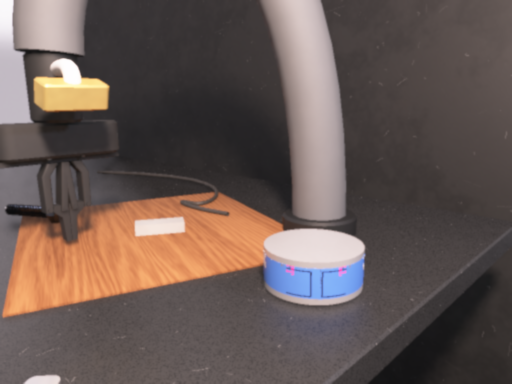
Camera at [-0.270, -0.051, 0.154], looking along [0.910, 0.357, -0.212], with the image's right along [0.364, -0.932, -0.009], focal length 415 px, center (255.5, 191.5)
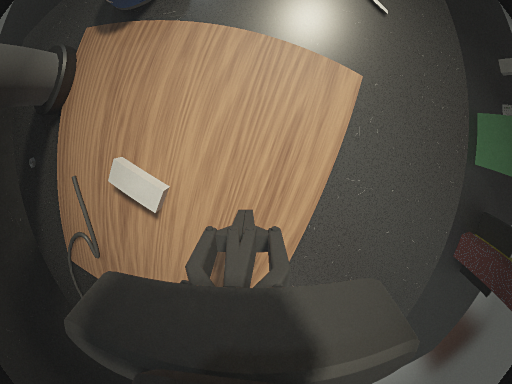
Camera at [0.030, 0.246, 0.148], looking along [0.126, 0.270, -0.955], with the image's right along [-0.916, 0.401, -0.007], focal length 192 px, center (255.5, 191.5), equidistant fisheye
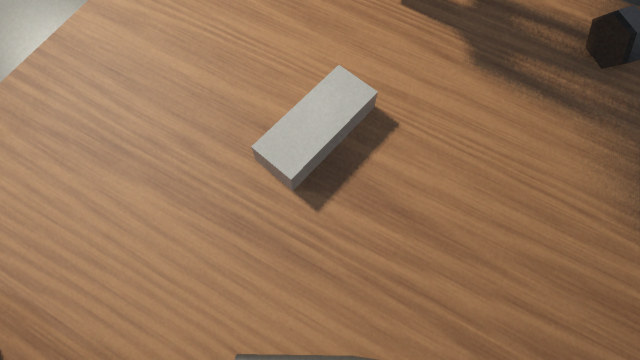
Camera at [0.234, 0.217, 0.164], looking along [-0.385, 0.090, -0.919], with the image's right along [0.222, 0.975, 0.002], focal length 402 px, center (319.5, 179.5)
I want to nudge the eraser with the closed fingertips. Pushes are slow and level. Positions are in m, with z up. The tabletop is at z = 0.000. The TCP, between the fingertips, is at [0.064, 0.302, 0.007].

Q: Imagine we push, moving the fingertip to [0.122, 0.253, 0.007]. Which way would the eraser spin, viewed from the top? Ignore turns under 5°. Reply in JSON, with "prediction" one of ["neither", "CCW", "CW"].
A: {"prediction": "neither"}

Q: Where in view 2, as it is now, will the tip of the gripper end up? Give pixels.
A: [160, 191]

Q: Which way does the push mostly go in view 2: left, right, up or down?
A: left

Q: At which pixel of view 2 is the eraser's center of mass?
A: [136, 183]
